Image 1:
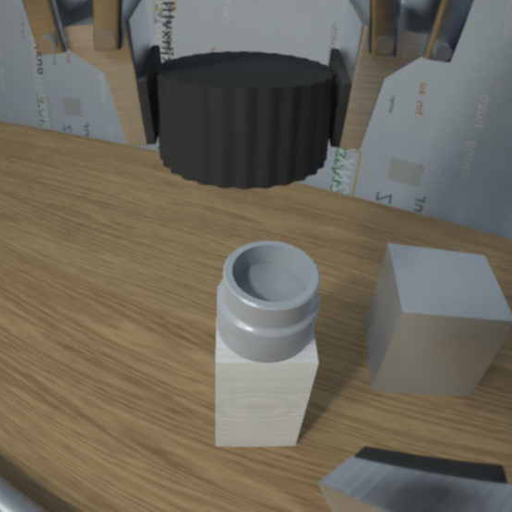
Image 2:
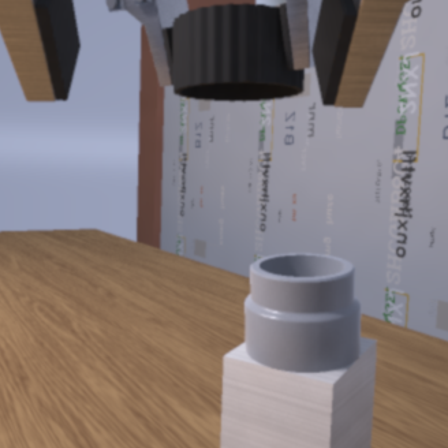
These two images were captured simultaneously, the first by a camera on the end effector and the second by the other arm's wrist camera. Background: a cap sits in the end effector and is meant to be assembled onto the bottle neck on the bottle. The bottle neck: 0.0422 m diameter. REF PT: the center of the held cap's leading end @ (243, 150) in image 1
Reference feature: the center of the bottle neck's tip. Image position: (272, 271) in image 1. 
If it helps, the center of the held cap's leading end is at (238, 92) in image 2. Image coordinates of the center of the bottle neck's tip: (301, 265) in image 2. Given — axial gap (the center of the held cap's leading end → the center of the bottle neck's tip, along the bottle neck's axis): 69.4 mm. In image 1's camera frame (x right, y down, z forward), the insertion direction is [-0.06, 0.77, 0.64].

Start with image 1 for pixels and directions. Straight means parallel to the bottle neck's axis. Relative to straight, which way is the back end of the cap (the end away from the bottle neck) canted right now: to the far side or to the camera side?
Far side

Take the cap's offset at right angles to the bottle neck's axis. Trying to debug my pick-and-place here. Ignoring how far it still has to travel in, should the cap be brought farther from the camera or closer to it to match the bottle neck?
Farther

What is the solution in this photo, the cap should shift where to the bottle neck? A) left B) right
B

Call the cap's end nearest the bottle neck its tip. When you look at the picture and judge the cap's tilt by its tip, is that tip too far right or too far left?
The tip is too far right.

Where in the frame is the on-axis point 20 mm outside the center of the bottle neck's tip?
(276, 236)

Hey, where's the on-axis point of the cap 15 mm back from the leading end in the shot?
(244, 101)

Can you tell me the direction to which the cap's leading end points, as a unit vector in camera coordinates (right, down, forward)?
[-0.02, 0.83, 0.56]

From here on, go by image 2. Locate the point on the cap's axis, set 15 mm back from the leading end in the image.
(238, 51)

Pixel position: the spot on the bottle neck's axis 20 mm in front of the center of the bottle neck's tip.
(301, 217)

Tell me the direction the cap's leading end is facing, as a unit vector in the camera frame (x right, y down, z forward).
[0.00, 1.00, 0.07]

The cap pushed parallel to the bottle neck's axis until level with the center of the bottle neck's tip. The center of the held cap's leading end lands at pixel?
(242, 271)

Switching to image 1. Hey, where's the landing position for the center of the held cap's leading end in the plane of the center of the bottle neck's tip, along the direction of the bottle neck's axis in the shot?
(234, 306)

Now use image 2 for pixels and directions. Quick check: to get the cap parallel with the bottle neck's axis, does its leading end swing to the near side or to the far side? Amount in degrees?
Far side, 6°

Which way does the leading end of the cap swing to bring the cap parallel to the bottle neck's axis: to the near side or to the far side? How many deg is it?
Far side, 6°
